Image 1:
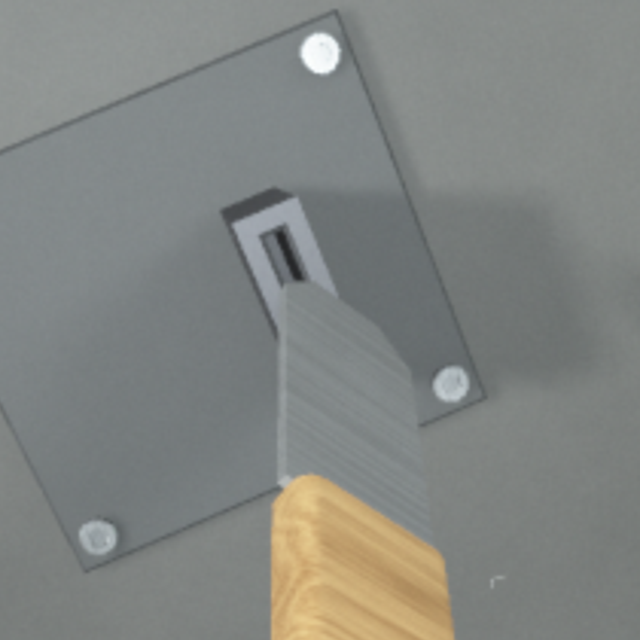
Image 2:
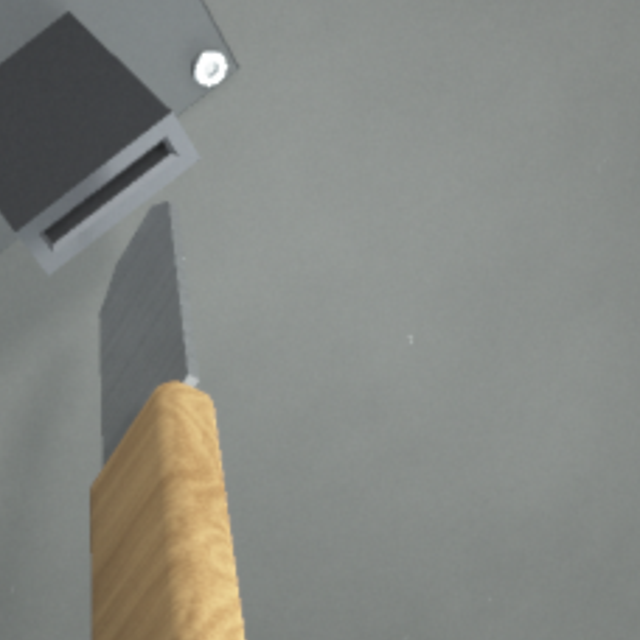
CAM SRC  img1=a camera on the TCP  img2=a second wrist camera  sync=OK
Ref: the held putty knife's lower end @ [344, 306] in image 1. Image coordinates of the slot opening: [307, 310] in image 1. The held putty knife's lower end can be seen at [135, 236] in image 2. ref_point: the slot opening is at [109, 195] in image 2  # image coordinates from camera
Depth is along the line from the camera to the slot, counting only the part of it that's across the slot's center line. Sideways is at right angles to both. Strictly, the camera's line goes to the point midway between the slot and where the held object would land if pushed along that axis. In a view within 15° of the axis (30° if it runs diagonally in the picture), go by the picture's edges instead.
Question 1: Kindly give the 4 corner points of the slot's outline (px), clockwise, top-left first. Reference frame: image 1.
[265, 237], [283, 230], [347, 380], [329, 388]

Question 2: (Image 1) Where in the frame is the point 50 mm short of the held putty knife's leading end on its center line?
[357, 503]

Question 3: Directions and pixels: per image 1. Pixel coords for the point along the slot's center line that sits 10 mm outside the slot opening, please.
[313, 318]

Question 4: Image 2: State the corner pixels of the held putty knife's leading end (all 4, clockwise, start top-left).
[151, 206], [155, 208], [120, 266], [116, 264]

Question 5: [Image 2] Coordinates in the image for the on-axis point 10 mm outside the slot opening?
[135, 224]

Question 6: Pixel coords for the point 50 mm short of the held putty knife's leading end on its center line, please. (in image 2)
[148, 419]

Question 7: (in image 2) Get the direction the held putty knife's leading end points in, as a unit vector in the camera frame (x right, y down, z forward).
[-0.08, -0.63, 0.77]

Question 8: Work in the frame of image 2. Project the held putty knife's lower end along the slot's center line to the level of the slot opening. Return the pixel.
[120, 219]

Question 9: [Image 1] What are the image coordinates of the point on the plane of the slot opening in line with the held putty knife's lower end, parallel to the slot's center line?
[340, 301]

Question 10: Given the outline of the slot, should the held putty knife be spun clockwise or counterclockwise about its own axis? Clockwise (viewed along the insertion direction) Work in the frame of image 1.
Clockwise

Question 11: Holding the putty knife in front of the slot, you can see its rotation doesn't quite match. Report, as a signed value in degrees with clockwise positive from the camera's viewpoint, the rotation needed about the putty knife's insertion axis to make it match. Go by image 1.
+31 degrees

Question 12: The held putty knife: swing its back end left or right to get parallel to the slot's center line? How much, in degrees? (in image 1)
Right, 5°

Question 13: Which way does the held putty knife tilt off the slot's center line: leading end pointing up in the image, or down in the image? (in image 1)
Up

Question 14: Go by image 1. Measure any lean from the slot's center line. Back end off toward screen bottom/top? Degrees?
Toward screen bottom, 21°

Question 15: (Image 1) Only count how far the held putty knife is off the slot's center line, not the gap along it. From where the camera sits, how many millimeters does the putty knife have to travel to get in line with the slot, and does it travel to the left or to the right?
4.9 mm, to the left

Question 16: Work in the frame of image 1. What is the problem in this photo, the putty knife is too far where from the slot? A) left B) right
B

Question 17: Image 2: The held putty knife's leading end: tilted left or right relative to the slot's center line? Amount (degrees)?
Right, 16°

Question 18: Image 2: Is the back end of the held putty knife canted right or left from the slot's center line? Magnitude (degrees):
Left, 16°
